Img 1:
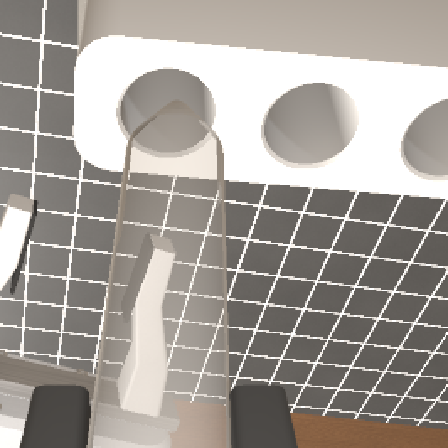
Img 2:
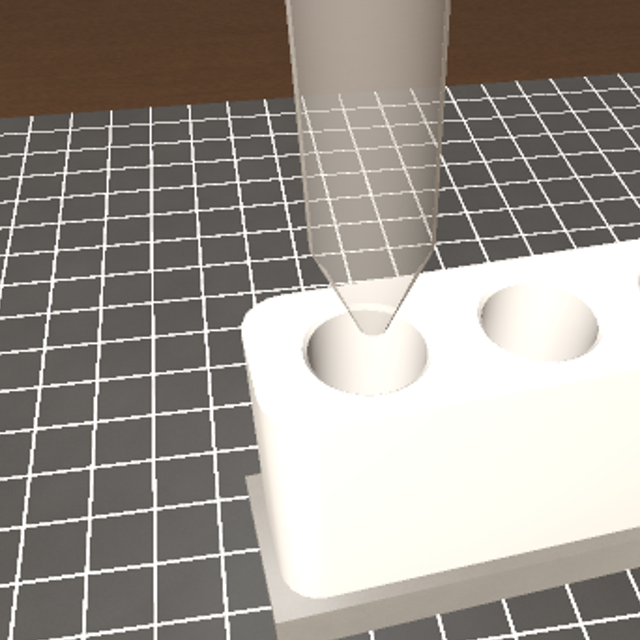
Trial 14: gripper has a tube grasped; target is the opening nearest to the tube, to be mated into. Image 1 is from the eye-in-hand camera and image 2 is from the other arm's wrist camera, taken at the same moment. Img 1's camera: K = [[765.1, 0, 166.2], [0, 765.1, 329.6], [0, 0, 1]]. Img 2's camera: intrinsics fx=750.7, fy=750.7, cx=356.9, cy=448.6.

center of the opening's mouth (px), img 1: (168, 114)
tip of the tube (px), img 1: (176, 110)
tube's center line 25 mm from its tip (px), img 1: (174, 165)
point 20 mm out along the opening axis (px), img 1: (168, 158)
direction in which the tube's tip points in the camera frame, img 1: [0.04, -0.72, 0.69]
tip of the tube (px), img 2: (373, 326)
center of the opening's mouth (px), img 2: (367, 346)
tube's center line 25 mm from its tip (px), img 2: (371, 223)
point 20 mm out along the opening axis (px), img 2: (370, 269)
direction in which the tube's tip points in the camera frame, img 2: [0.03, 0.63, 0.78]
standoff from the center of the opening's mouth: 2.6 mm
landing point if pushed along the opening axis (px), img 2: (372, 335)
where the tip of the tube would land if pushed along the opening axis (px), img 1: (176, 105)
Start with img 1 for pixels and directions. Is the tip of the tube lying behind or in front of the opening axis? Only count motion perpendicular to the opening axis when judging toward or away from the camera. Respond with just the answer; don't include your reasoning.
in front
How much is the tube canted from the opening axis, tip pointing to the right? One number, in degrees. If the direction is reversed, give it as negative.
+2
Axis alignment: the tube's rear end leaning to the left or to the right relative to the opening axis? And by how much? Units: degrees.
2° left
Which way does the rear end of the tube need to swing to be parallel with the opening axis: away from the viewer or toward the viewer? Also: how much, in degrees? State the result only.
1° away
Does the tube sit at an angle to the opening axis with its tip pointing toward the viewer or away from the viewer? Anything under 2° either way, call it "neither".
neither
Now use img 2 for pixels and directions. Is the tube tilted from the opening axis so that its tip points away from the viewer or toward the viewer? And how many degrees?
0°
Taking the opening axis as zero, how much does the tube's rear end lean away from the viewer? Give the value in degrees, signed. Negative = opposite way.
0
